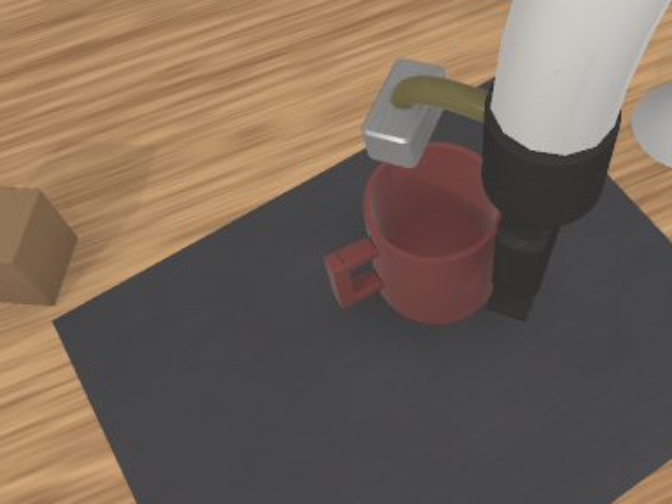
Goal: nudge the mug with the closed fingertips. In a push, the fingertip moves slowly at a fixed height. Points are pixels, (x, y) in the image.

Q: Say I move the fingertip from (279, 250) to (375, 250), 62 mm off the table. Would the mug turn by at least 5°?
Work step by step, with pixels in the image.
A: In the image, it goes mostly right.
The center of mass is at (426, 245). Projected to the push's height, it's at (425, 220).
The push's line passes below the center of mass.
Pushing right, below the center of mass, turns it counterclockwise.
Answer: Yes
